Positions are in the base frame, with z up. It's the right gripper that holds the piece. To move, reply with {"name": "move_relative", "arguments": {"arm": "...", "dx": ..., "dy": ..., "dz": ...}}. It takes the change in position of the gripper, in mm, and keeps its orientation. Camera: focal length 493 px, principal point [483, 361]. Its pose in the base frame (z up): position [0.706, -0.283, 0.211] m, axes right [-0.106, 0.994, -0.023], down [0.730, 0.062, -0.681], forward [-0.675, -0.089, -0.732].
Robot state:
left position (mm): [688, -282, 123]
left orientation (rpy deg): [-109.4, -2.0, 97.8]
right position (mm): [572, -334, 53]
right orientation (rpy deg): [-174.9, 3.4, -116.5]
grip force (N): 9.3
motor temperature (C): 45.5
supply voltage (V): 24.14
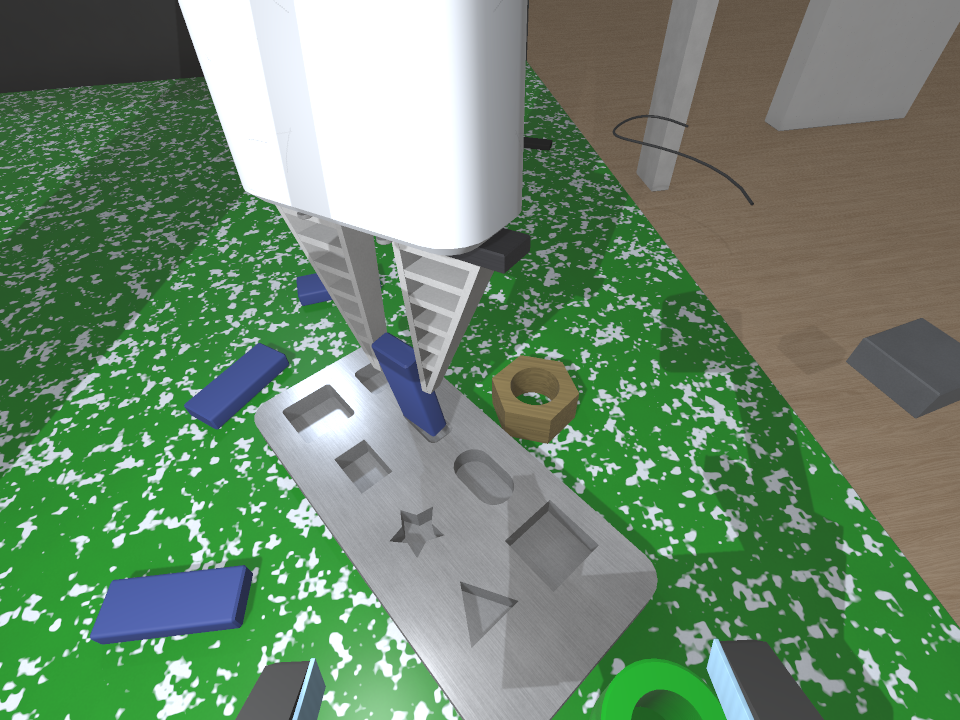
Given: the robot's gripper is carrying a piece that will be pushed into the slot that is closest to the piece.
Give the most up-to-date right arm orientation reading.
[-174.9, 3.4, -116.5]
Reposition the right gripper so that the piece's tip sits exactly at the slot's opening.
{"name": "move_relative", "arguments": {"arm": "right", "dx": -2, "dy": 0, "dz": -3}}
